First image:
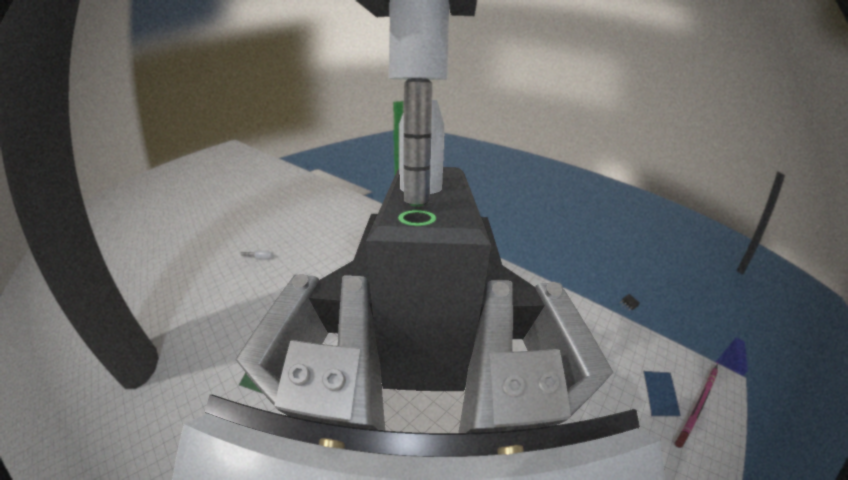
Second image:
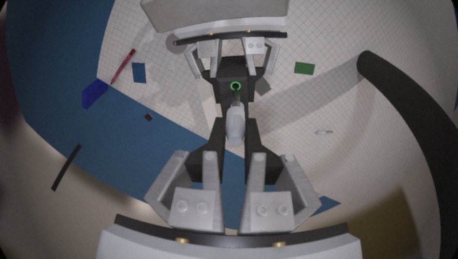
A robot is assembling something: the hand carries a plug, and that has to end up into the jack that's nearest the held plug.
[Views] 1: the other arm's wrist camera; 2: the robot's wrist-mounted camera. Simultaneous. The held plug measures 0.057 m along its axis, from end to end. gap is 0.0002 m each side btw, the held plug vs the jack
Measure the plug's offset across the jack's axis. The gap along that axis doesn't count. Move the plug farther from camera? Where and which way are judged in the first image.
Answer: No
